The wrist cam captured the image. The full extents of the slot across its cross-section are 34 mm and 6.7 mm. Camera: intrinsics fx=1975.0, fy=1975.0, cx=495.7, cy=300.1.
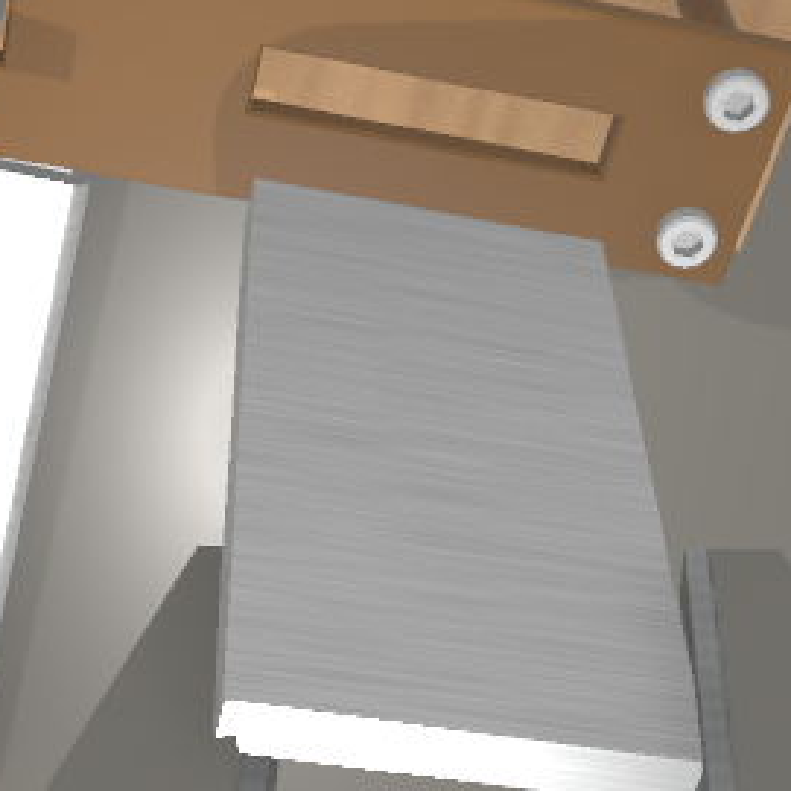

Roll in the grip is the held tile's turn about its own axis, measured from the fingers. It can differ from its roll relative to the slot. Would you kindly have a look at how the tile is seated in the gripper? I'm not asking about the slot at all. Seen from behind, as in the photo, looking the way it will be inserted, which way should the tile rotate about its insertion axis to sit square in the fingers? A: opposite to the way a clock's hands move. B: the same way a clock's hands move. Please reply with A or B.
A
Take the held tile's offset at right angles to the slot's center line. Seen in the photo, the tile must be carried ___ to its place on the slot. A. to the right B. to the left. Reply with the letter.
A
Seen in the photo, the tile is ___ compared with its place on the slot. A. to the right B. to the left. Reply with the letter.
B
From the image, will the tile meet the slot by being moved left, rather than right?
No
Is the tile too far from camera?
Yes
